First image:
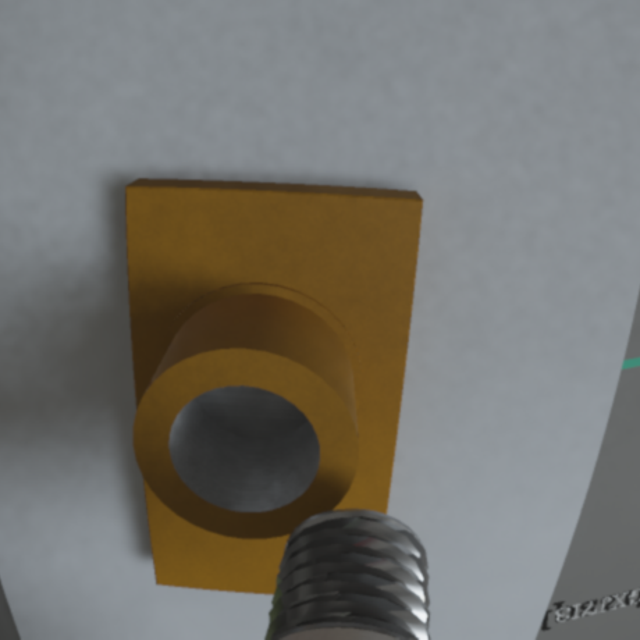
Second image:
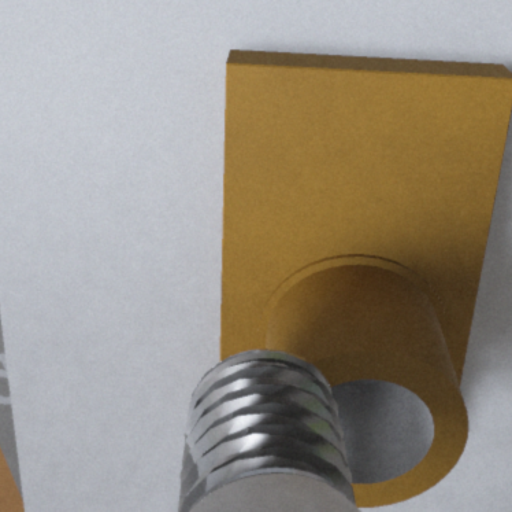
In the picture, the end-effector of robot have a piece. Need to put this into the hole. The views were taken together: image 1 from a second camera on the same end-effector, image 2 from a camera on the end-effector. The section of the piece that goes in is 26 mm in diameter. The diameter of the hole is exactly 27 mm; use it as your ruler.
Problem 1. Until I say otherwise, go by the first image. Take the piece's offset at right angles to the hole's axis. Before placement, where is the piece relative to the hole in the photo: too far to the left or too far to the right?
It's too far to the right.
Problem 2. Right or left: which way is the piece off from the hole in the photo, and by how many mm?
Right, 21 mm
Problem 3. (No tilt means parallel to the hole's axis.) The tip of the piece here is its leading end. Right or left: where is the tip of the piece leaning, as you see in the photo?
right
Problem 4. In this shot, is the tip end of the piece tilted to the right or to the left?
It's tilted to the right.
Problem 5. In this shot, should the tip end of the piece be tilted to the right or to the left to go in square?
It should be tilted to the left.
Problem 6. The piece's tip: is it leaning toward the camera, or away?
toward
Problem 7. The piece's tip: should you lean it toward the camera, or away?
away
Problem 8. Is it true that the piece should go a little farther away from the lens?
No
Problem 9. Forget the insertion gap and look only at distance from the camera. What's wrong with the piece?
Too far from the camera.
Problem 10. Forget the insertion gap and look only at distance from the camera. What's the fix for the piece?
Move it toward the camera.
